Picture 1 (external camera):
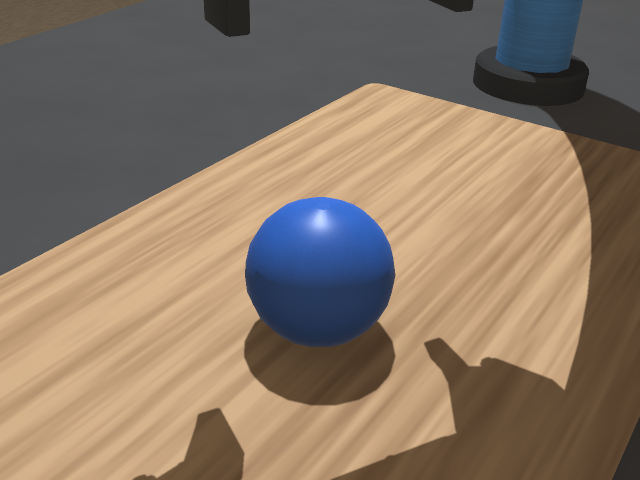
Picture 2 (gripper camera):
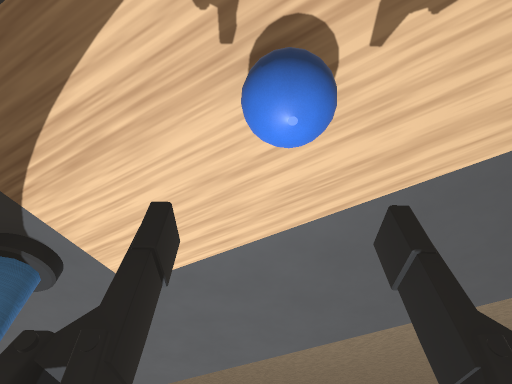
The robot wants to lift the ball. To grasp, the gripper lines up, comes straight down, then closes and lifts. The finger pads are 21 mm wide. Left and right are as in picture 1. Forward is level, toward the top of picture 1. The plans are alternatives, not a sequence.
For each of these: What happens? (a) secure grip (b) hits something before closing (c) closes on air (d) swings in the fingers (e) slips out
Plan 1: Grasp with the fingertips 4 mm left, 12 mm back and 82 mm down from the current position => e
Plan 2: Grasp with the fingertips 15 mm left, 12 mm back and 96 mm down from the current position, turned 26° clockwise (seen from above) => a
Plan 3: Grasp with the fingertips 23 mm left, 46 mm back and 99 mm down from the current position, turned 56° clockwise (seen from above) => e
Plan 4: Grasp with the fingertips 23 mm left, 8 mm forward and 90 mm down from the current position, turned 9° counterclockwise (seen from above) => e
